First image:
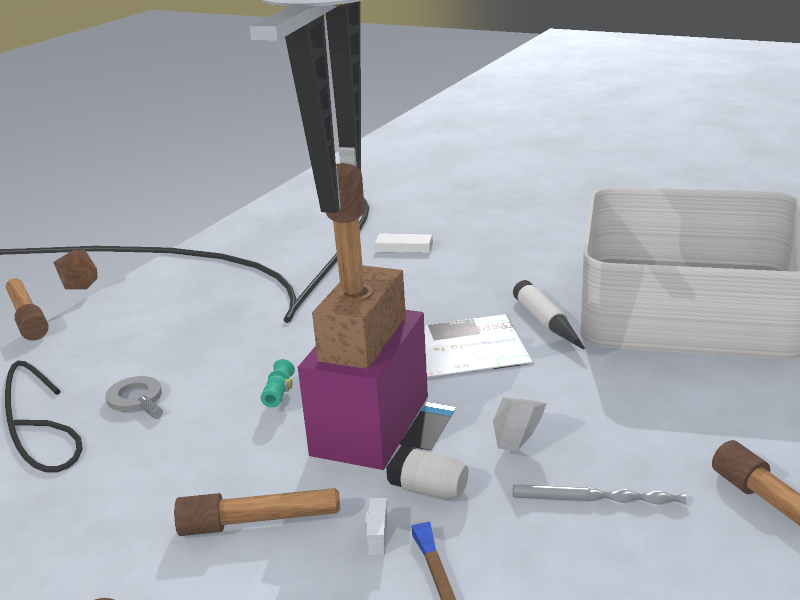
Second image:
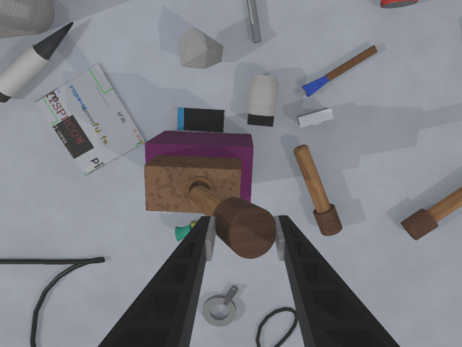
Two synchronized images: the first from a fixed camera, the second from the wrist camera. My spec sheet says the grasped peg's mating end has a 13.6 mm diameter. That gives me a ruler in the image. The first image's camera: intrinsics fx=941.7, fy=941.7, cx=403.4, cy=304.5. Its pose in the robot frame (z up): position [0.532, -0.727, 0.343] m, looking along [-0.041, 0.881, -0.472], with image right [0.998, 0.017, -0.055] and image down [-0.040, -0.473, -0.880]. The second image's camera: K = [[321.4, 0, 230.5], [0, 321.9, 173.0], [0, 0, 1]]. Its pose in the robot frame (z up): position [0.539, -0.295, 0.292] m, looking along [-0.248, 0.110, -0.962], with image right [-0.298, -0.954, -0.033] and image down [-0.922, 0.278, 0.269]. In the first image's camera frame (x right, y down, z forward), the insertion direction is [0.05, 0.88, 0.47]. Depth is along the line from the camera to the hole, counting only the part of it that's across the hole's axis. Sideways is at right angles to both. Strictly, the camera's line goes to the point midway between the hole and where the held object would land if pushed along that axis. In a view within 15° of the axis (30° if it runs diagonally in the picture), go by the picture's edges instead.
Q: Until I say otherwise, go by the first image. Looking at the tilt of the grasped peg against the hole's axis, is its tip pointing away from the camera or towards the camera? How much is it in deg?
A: Away, 24°
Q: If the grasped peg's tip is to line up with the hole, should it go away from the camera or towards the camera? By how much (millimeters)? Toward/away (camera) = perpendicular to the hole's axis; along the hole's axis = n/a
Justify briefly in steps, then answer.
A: The first image: tip at x=352, y=287, hole at x=356, y=291
The second image: tip at x=198, y=195, hole at x=199, y=191
Let g be the gap along the axis, d the offset away from the first image's camera, and s the offset to the right in the first image
s ≈ -1.8 mm
In the first image it looks 2.7 mm out along the axis: 0.89 g + 0.46 d = 2.7
In the second image it looks 0.5 mm across the axis (right is positive): -0.71 d - 0.71 s = 0.5
Solving: g = 2.5 mm, d = 1.1 mm
=> Towards, 1.1 mm
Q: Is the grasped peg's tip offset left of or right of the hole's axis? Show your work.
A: Tip at x=352, y=287, hole at x=356, y=291
Gap along the axis ≈ 2.5 mm
Pushed straight in, it lands at x=352, y=290
Its miss has a component of 3.2 px left
Scale that way ≈ 1.75 px/mm
Offset = 3.2 / 1.75 = 1.8 mm
=> Left
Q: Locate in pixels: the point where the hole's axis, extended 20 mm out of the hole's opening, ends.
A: x=353, y=259
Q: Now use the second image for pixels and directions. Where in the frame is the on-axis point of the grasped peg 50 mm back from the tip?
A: x=223, y=212
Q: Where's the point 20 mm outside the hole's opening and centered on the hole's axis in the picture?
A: x=195, y=202
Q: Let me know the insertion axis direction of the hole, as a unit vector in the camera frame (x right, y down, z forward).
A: [0.03, -0.27, 0.96]
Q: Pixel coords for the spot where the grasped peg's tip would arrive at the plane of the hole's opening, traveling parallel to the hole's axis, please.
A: x=199, y=194
